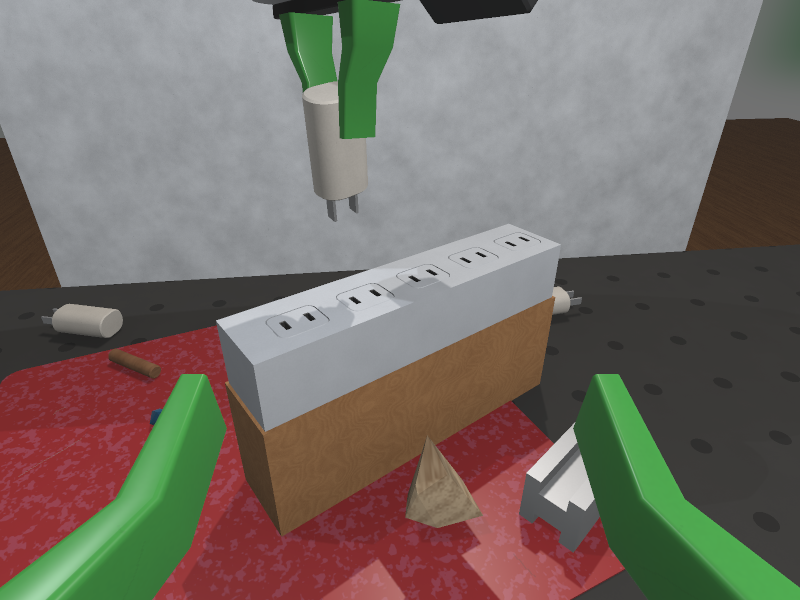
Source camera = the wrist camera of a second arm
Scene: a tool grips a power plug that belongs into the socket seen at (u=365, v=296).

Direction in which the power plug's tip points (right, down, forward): [0.00, 0.74, 0.67]
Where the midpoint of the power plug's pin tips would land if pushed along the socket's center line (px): (347, 284)
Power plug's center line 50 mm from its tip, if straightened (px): (337, 110)
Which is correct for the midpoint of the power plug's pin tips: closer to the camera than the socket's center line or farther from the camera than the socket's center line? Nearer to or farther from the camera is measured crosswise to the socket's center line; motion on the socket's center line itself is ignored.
Farther
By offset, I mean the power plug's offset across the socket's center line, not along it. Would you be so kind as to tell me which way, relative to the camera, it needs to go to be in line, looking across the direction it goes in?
Toward the camera
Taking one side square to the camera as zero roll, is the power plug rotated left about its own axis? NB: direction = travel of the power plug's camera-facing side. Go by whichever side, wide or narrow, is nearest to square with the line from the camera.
No
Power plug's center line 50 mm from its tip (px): (335, 117)
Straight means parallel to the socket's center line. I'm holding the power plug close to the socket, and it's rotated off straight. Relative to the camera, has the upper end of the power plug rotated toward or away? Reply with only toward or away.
toward
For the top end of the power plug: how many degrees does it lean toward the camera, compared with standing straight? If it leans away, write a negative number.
+12°
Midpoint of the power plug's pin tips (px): (343, 215)
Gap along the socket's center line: 39.6 mm
